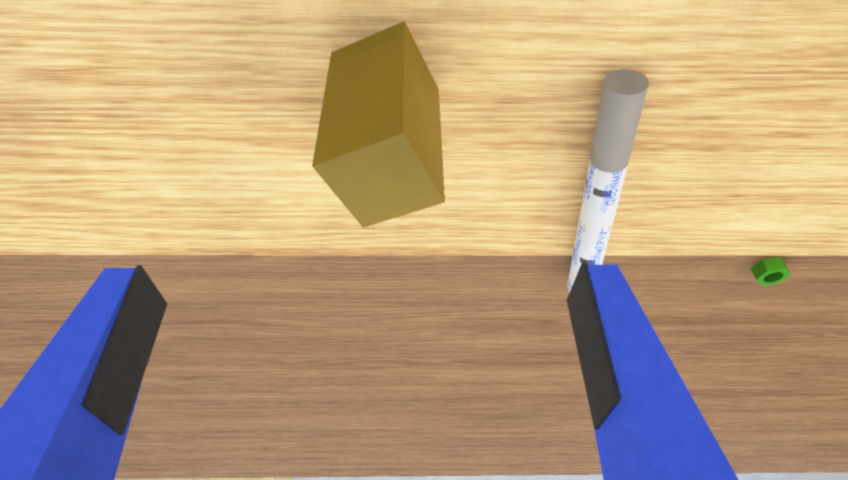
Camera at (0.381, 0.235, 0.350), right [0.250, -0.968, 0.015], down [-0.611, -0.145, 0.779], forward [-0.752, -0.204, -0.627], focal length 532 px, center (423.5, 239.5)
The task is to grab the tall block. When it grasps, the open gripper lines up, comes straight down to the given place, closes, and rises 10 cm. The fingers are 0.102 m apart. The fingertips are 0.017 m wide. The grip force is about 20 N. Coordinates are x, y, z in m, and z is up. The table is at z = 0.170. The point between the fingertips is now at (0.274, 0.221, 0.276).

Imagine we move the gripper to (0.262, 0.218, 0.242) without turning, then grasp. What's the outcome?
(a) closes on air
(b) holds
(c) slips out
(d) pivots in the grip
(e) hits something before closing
a

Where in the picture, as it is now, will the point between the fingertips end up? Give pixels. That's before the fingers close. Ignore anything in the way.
(375, 212)
